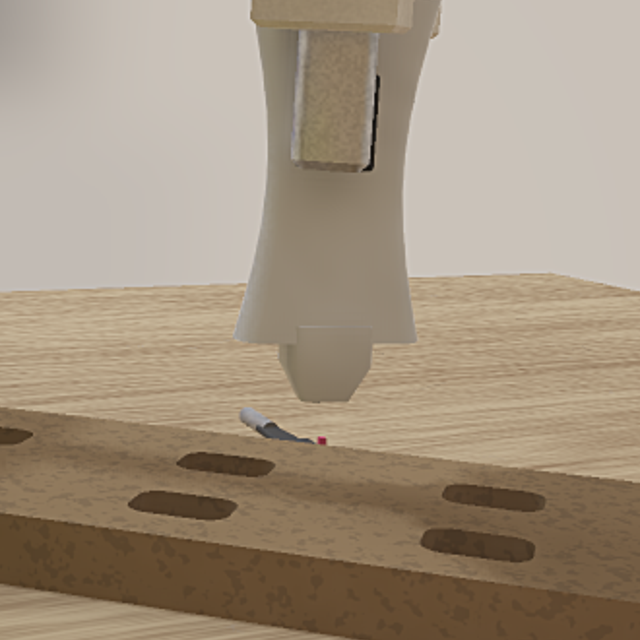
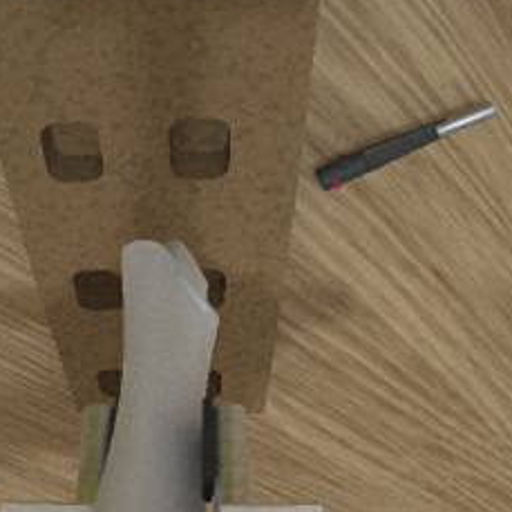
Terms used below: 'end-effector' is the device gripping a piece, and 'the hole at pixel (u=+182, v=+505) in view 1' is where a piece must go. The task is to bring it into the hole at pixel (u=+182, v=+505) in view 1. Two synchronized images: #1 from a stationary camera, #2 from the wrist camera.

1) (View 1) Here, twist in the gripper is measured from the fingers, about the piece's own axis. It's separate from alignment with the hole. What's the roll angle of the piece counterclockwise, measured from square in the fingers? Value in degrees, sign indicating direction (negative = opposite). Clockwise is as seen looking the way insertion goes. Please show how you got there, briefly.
Across its tip, its midline runs from (298, 398) to (345, 398)
Square in the fingers, that would run from (297, 395) to (346, 400)
So it's rolled about 27° counterclockwise
Answer: 27

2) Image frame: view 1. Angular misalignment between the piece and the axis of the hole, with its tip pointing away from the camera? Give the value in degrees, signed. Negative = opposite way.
1

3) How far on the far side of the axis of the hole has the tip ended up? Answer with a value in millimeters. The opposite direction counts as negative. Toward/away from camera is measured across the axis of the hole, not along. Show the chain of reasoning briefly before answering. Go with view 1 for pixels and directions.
View 1: tip at (322, 398), hole at (182, 505)
View 2: tip at (175, 254), hole at (72, 153)
Let g be the gap along the axis, d the offset away from view 1's camera, and s the offset to the right in view 1
s ≈ 22.5 mm
In view 1 it looks 19.8 mm out along the axis: 0.96 g + 0.28 d - 0.01 s = 19.8
In view 2 it looks 27.6 mm across the axis (right is positive): 0.85 d + 0.52 s = 27.6
Solving: g = 15.4 mm, d = 18.7 mm
Answer: 18.7

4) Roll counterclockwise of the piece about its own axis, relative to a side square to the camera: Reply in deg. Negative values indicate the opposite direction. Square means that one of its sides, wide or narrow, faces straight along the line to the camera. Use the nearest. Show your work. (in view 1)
Across its tip, its midline runs from (298, 398) to (345, 398)
Square to the camera, that would run from (297, 396) to (346, 399)
So it's rolled about 16° counterclockwise
Answer: 16

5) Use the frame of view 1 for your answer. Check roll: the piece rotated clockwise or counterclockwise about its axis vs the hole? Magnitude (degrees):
counterclockwise, 27°

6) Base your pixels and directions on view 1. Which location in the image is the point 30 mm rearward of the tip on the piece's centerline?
(332, 227)

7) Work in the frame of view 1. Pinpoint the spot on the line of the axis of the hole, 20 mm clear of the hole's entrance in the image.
(188, 386)

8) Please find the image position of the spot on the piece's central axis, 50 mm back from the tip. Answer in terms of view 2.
(161, 455)

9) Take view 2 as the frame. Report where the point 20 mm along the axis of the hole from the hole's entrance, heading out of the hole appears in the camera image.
(58, 212)

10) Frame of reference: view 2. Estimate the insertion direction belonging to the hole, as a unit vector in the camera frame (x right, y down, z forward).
[0.00, -0.86, 0.51]

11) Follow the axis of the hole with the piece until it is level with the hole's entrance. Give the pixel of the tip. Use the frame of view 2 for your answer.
(177, 208)

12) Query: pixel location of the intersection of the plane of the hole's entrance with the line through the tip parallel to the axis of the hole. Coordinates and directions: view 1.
(316, 483)
